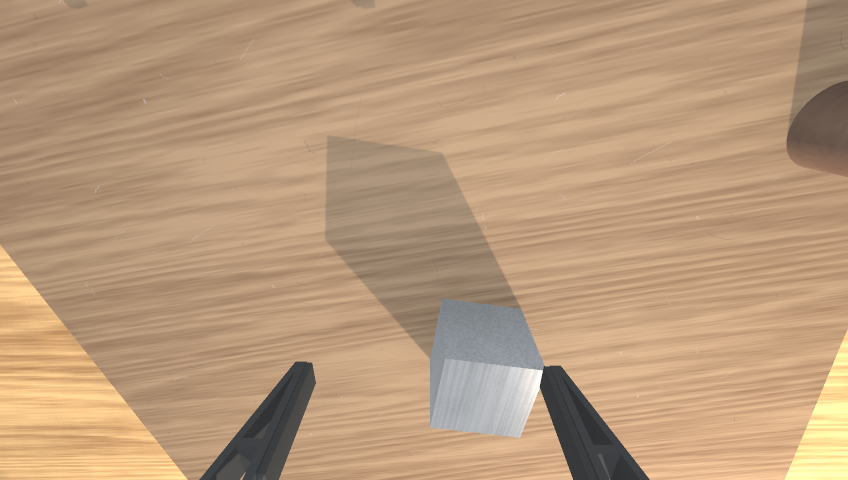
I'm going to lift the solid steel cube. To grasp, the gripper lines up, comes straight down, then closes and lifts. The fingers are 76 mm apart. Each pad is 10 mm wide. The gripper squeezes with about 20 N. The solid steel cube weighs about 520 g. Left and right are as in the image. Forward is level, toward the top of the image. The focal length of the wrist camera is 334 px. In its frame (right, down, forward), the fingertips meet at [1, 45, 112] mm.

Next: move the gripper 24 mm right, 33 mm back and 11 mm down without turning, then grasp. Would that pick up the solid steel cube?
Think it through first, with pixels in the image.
Open fingertips: [392, 412] and [580, 415]
Their height above the table: 46 mm
Way in: clear.
Between the pads: nothing. They close 5 mm short of it.
Answer: No.

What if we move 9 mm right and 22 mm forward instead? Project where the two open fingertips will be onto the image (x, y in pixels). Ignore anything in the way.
[335, 319] and [582, 323]

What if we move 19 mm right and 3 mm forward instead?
[369, 367] and [599, 370]

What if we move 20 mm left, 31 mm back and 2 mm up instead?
[270, 436] and [475, 440]

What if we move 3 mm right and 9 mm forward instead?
[319, 351] and [553, 355]

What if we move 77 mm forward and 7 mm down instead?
[282, 132] and [577, 134]

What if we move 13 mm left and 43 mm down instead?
[314, 298] and [482, 300]

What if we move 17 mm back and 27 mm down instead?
[339, 354] and [516, 357]
